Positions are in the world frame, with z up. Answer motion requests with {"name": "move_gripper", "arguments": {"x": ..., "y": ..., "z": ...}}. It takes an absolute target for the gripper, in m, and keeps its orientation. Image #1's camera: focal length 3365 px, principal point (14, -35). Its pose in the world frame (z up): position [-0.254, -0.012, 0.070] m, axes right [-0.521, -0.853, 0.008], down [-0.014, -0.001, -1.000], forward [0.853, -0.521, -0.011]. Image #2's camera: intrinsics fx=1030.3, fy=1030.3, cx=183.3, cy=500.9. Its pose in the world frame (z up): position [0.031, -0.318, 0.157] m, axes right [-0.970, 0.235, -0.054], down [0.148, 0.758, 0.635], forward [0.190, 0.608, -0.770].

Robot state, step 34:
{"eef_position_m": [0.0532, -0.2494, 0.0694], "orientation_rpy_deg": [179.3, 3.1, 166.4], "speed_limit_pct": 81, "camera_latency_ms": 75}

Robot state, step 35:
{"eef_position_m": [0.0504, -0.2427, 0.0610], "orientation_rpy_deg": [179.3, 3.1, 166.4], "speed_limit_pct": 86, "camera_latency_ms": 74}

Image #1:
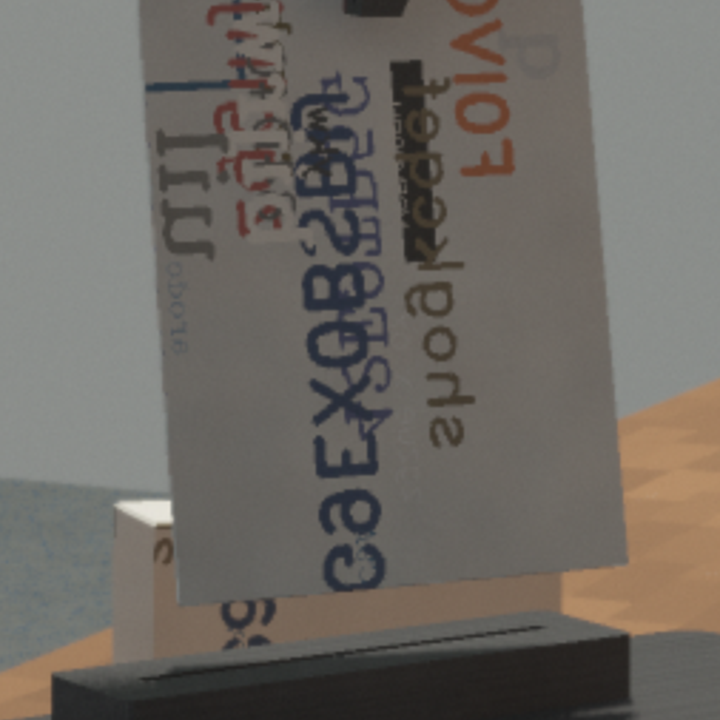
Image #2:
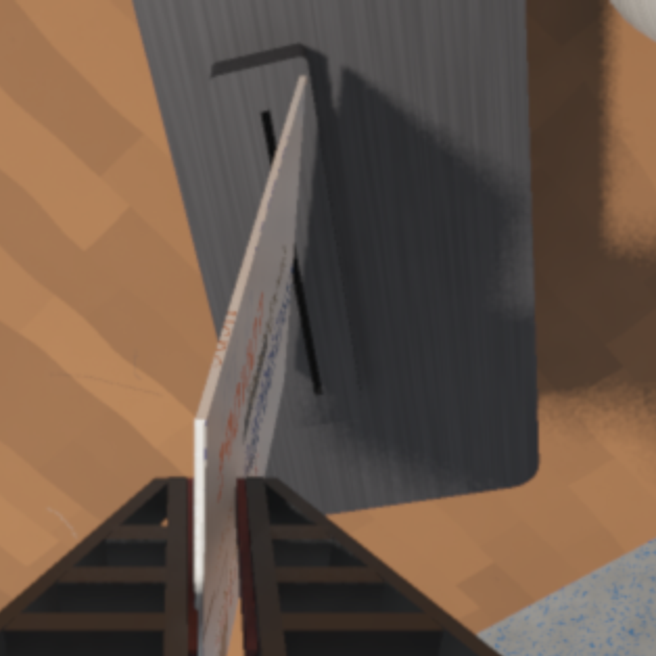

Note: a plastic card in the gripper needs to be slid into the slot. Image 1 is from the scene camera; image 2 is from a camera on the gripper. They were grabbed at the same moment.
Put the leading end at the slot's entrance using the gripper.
{"name": "move_gripper", "arguments": {"x": 0.0510, "y": -0.2352, "z": 0.0543}}
